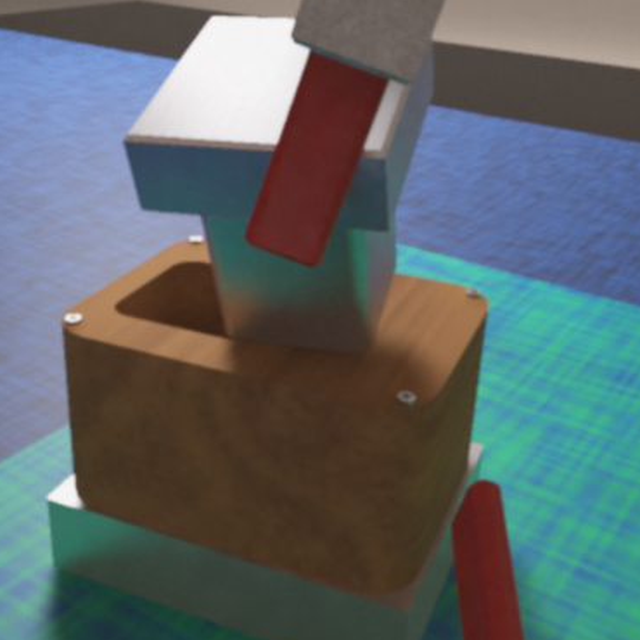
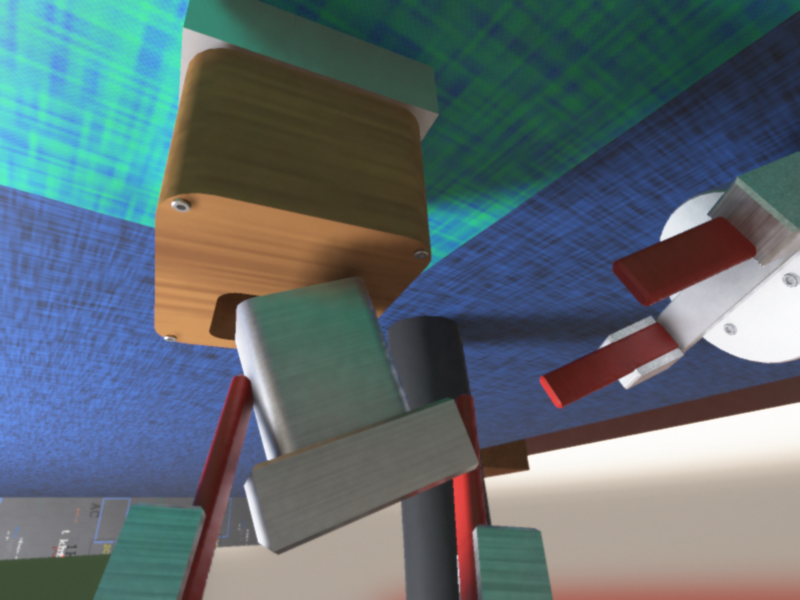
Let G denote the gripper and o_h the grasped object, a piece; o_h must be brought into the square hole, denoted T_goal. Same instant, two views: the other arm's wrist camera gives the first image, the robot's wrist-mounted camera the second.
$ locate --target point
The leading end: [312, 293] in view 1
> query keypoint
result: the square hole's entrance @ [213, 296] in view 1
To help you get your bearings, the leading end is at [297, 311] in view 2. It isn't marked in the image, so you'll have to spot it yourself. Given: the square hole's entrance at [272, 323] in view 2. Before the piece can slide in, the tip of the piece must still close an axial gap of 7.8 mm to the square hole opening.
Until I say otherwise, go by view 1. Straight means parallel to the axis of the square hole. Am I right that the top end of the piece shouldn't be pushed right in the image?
No

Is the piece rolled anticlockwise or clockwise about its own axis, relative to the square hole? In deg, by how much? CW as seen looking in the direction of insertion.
anticlockwise, 7°

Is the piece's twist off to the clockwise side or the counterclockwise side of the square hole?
counterclockwise

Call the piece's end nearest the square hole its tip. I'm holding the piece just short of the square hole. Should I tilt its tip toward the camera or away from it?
Toward the camera.

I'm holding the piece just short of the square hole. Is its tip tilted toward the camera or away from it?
Away from the camera.

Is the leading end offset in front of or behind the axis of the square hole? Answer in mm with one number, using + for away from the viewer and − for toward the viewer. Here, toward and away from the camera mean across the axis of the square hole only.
-14

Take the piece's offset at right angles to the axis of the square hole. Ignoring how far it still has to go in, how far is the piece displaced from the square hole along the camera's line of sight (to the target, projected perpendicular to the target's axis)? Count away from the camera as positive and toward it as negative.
-14 mm

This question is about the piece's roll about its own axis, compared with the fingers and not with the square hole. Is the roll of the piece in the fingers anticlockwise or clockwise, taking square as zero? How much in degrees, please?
clockwise, 13°
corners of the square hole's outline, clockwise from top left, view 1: [103, 311], [183, 257], [315, 283], [250, 344]
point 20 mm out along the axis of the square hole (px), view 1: [213, 224]
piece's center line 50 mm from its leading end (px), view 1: [291, 115]
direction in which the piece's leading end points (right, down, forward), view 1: [0.10, 0.75, 0.66]
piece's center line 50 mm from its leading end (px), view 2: [349, 474]
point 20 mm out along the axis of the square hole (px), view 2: [268, 377]
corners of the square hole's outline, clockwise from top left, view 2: [219, 289], [344, 308], [312, 348], [207, 337]
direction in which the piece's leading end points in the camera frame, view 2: [-0.35, -0.89, 0.29]
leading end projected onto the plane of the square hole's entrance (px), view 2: [298, 289]
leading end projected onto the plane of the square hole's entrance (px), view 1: [311, 322]

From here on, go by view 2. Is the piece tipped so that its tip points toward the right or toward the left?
Its tip points toward the left.
